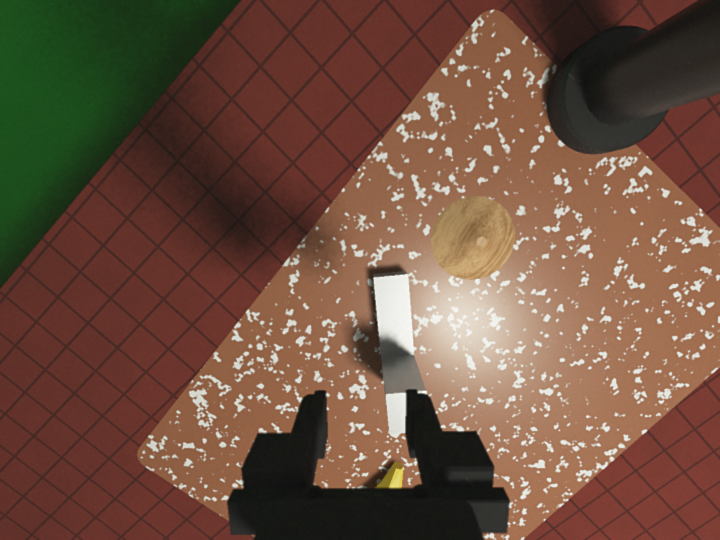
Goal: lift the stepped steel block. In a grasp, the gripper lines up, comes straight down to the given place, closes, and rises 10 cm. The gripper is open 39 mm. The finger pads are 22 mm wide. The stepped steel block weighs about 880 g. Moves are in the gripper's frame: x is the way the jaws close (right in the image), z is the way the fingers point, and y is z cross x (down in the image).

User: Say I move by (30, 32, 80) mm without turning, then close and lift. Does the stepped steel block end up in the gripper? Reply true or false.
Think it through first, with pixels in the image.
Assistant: Open fingertips: (379, 384) and (430, 383)
Their height above the table: 66 mm
Way in: clear.
The fingers overlap it by 9 mm from their tips.
Width at the pads: 30 mm
Once gripped, the pads press on it head-on.
Weight: about 880 g
Center of mass: (398, 361), 4 mm horizontally from the middle of where it's gripped
The pads can hold that.
Answer: true
